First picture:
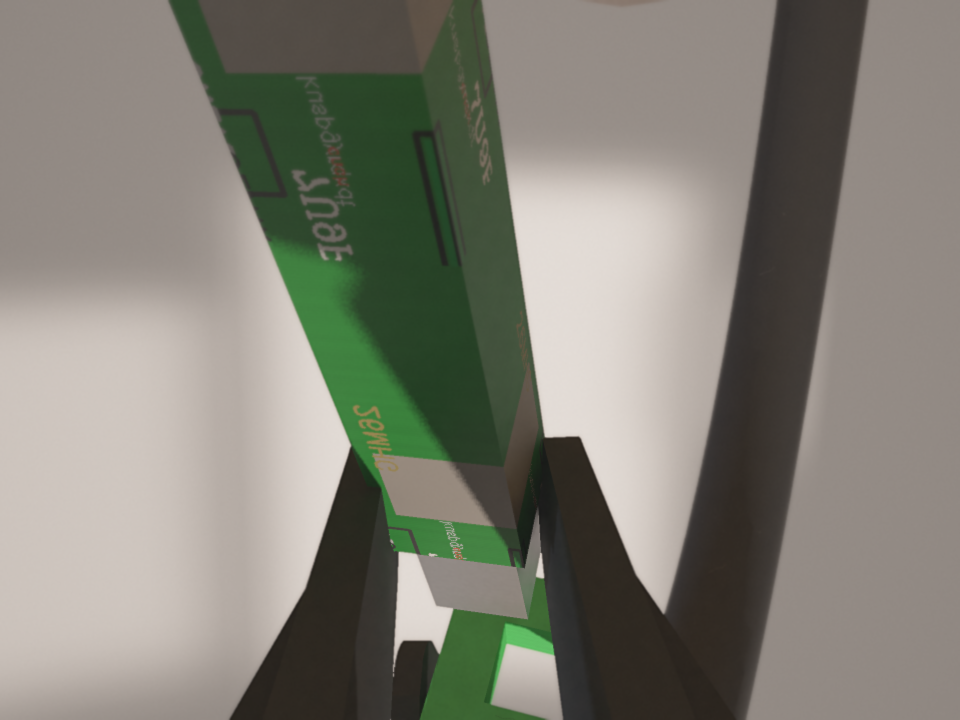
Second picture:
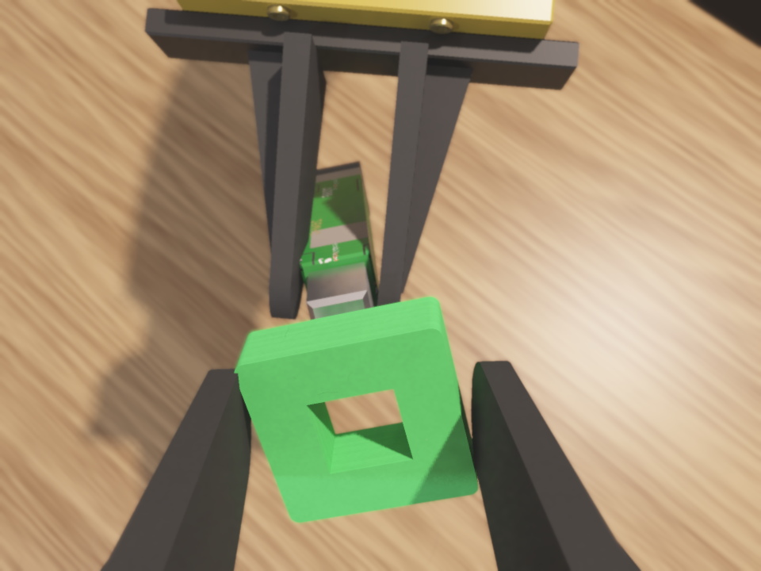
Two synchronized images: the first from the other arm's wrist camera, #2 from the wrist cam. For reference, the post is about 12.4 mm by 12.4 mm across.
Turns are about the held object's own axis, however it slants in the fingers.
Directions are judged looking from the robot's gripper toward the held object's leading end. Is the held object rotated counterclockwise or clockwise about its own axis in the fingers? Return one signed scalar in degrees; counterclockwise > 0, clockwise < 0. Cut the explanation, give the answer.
13

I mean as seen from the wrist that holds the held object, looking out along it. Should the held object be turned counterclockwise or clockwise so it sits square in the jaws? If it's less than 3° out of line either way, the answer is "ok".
Clockwise
